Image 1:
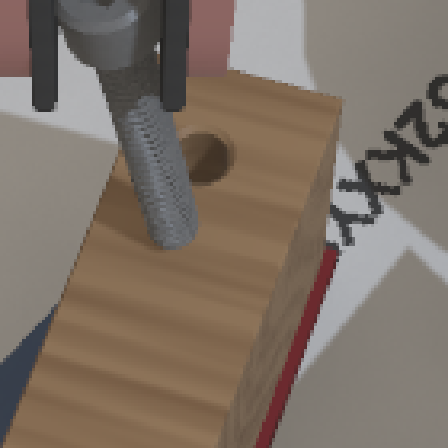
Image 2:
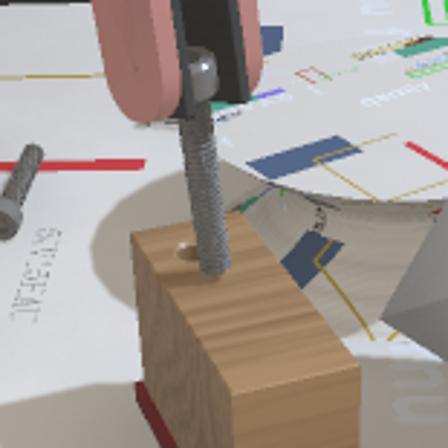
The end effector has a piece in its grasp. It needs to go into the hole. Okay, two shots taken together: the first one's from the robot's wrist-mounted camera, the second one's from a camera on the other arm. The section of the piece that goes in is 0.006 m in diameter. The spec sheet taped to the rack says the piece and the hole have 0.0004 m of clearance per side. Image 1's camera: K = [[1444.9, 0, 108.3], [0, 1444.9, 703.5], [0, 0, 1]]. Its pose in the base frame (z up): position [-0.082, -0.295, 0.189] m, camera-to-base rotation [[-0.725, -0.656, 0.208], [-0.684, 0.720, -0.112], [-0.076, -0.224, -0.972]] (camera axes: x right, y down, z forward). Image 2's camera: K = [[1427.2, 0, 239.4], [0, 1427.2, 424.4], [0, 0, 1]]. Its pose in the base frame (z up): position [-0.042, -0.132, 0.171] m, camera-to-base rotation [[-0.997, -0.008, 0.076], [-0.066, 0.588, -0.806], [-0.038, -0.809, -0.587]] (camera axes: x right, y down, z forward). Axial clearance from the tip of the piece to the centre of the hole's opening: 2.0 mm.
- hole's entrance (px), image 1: [200, 154]
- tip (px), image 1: [174, 226]
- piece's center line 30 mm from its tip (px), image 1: [126, 63]
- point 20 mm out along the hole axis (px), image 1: [197, 38]
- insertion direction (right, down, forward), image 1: [0.08, 0.22, 0.97]
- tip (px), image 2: [215, 266]
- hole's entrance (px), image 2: [194, 250]
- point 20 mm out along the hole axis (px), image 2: [188, 152]
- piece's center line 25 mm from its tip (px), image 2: [198, 146]
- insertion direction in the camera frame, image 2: [0.04, 0.81, 0.59]
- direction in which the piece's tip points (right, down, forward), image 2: [0.10, 0.74, 0.66]
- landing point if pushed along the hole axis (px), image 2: [216, 276]
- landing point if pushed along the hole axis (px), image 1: [174, 236]
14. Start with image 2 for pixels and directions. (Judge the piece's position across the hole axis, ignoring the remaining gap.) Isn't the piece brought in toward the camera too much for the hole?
Yes
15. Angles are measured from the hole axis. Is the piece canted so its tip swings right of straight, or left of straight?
Right
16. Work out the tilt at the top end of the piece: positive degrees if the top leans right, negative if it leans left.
-4.1°
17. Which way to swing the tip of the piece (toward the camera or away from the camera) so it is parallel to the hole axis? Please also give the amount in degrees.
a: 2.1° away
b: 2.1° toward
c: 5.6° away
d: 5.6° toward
d
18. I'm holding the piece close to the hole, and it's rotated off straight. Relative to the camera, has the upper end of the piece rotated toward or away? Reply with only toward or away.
toward
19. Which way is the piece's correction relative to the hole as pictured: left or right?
Left
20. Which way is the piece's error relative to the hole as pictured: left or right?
Right
